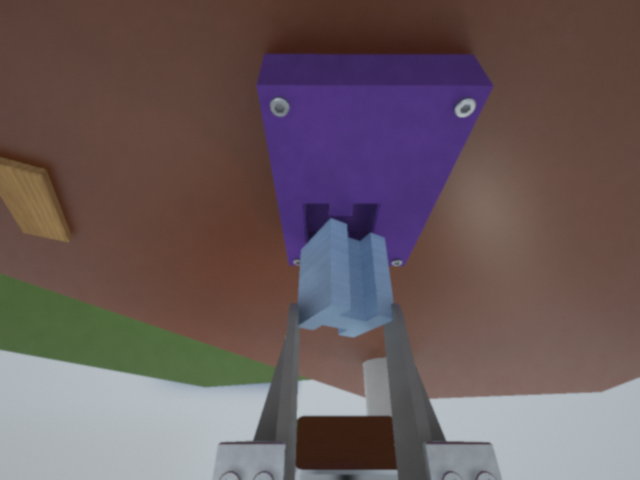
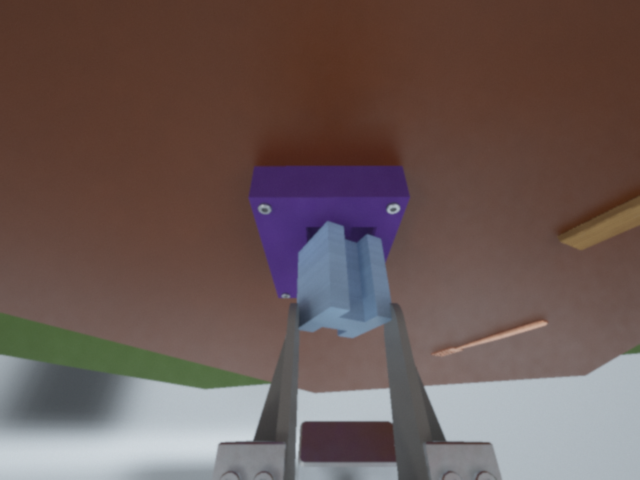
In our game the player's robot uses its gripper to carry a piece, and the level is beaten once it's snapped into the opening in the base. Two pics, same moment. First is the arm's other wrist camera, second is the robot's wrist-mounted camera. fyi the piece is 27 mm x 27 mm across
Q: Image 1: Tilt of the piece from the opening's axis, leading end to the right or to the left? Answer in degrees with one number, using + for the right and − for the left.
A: 1
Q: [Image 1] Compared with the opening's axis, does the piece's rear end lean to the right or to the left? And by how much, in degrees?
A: 1° left
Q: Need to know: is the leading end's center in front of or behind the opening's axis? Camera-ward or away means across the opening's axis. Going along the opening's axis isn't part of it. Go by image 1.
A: Behind
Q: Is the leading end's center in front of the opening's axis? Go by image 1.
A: No
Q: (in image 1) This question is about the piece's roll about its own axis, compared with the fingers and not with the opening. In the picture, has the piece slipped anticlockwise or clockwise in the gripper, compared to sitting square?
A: clockwise
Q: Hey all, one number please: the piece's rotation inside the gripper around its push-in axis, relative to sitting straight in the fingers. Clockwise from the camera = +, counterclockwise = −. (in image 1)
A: 29°
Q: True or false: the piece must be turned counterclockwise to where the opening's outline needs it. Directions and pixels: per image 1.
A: True
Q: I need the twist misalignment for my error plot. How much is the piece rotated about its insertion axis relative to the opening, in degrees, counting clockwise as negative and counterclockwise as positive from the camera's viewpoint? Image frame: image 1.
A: -29°
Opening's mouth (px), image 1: (339, 227)
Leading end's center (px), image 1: (341, 244)
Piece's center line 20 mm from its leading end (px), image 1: (342, 285)
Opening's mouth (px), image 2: (339, 246)
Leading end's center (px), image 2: (338, 246)
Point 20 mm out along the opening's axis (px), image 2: (341, 284)
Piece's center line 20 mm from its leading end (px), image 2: (340, 286)
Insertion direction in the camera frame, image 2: [-0.01, -0.83, 0.57]
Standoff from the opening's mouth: 4.3 mm
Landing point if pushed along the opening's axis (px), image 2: (338, 238)
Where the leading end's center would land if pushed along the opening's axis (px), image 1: (341, 236)
